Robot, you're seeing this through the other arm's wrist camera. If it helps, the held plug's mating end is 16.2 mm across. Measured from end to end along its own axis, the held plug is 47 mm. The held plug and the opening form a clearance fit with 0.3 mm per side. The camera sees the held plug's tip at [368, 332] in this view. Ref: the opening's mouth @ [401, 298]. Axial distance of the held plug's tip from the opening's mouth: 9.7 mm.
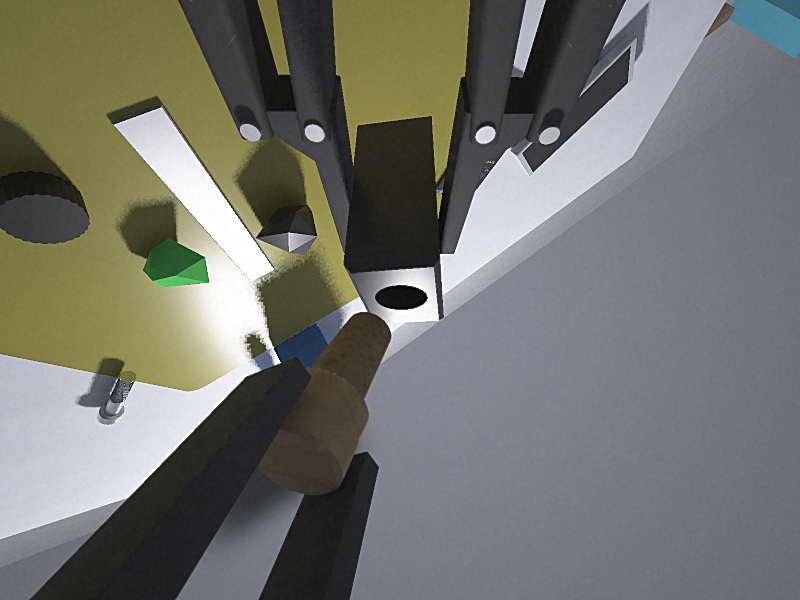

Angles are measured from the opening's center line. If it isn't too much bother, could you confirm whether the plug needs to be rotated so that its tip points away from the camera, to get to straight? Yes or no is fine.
No

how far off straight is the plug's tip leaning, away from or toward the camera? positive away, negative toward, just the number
+30.4°

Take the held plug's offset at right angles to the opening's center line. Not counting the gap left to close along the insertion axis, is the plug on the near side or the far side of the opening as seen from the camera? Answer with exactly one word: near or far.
far

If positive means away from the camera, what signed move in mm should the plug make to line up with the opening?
-5.0 mm

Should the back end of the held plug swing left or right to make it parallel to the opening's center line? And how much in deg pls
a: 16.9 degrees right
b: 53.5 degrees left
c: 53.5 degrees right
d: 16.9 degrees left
a

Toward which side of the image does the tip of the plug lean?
Right
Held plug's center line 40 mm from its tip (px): [305, 435]
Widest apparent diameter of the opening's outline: 53 px
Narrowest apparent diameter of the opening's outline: 25 px
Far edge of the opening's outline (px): [400, 310]
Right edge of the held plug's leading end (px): [391, 336]
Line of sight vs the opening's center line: 61.6 degrees
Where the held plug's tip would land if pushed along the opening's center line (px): [370, 304]
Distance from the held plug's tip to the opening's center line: 11.2 mm
